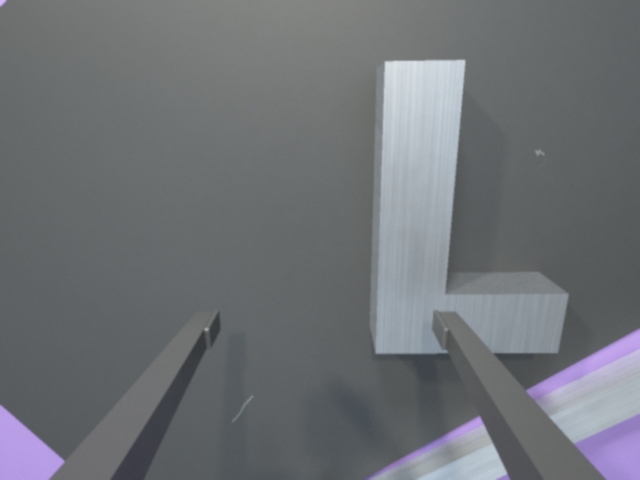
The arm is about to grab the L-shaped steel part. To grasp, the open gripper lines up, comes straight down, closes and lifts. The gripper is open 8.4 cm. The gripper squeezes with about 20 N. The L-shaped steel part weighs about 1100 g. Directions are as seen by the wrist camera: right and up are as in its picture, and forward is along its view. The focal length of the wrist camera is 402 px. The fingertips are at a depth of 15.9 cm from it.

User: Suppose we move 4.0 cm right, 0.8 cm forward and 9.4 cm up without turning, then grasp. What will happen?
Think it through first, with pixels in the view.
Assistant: Open fingertips: (321, 90) and (524, 89)
Their height above the table: 1.0 cm
Way in: clear.
The fingers overlap it by 1.6 cm from their tips.
Width at the pads: 2.9 cm
Once gripped, the pads press on it head-on.
Weight: about 1100 g
Center of mass: (435, 246), 6.9 cm horizontally from the middle of where it's gripped
That's more twist than the pads can resist.
Answer: It swings in the fingers, since they grip too far from its center of mass.

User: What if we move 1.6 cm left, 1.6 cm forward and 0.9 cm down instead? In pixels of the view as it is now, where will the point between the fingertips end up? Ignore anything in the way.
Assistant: (288, 333)

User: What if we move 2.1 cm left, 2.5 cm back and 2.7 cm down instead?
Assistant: (263, 413)

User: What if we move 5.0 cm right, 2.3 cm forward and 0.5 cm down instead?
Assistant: (434, 321)

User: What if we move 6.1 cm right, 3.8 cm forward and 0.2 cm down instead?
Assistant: (448, 307)

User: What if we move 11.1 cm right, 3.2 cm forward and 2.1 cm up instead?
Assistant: (558, 261)

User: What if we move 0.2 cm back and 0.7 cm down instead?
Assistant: (326, 337)

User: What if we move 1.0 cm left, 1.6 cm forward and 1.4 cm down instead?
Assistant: (302, 344)
